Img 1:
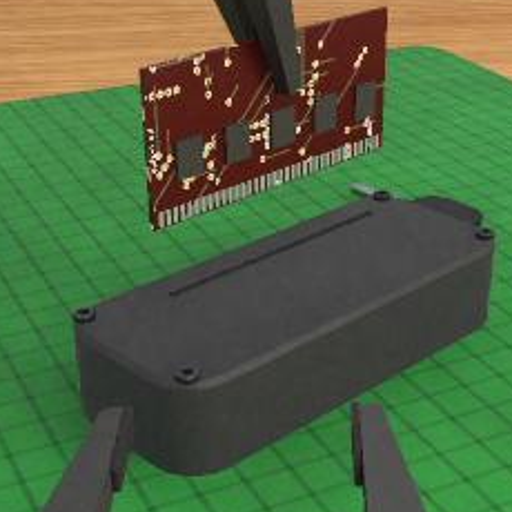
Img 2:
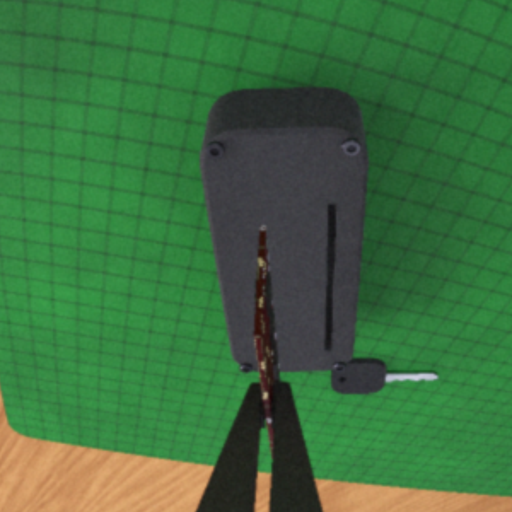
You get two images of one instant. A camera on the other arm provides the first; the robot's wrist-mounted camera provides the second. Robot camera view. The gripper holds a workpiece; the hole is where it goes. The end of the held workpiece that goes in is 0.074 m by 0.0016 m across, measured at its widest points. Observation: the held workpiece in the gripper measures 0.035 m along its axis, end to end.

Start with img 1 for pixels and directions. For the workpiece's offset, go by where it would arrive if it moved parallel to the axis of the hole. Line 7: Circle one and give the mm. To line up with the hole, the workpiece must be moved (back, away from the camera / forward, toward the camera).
Back, away from the camera, 26.4 mm
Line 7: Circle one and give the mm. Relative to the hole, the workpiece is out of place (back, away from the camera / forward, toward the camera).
Forward, toward the camera, 26.4 mm
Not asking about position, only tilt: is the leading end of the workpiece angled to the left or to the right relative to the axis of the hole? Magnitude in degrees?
0°
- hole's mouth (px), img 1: (278, 250)
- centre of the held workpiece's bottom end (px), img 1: (275, 185)
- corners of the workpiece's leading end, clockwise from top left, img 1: (155, 227), (372, 147), (377, 149), (160, 229)
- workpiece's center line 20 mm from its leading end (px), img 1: (275, 102)
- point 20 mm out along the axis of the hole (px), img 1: (277, 180)
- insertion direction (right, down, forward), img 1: [-0.01, 0.86, 0.51]
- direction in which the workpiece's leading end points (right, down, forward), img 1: [-0.01, 0.86, 0.51]
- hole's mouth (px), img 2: (330, 287)
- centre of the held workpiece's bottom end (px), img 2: (271, 318)
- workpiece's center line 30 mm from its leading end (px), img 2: (269, 405)
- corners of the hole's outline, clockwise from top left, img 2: (328, 206), (336, 206), (331, 350), (324, 350)
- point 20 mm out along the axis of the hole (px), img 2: (332, 332)
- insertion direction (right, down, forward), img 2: [-0.01, -0.81, 0.59]
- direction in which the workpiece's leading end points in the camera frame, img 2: [-0.01, -0.81, 0.59]
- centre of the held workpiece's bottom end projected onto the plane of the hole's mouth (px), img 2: (273, 249)
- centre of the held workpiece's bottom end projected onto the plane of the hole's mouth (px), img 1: (276, 295)
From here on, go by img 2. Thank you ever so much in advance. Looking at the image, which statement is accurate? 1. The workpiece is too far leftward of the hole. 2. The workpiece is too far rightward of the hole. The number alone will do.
1
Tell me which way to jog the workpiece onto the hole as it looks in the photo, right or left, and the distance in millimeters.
Right, 18.9 millimeters
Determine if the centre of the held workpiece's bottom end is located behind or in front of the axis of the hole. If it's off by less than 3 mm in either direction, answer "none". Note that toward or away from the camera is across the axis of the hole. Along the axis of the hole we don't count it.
in front
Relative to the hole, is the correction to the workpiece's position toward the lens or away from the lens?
Away from the lens
